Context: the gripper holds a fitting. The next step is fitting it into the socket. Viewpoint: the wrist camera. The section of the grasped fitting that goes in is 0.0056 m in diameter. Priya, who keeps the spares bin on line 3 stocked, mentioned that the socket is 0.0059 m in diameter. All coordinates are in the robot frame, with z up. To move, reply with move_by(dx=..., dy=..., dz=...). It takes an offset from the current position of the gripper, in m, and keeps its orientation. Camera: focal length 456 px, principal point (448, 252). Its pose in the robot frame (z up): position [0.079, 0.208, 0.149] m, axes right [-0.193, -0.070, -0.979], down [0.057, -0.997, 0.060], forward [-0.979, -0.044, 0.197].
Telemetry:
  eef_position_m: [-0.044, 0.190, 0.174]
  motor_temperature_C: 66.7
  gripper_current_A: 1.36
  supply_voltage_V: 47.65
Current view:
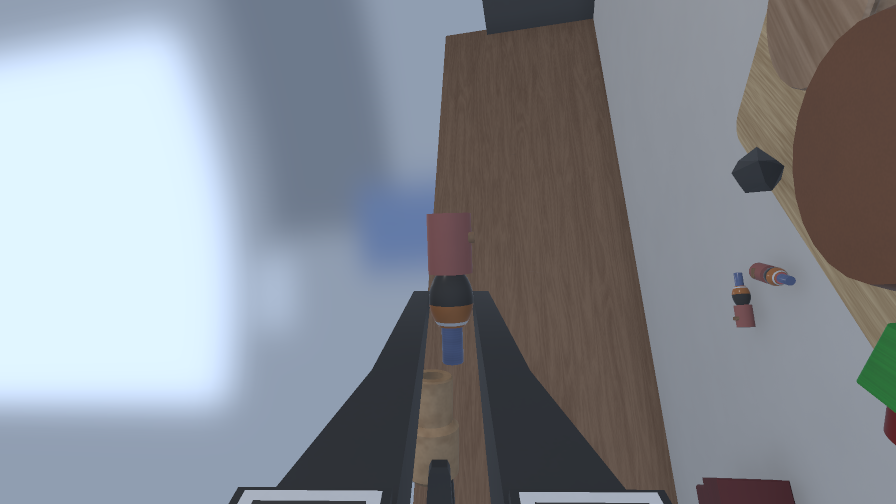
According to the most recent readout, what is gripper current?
1.36 A

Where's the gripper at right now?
[-0.044, 0.190, 0.174]

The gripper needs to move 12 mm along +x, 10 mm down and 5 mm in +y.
move_by(dx=0.012, dy=0.005, dz=-0.010)

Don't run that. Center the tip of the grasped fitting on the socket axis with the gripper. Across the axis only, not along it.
move_by(dx=0.011, dy=0.000, dz=0.003)
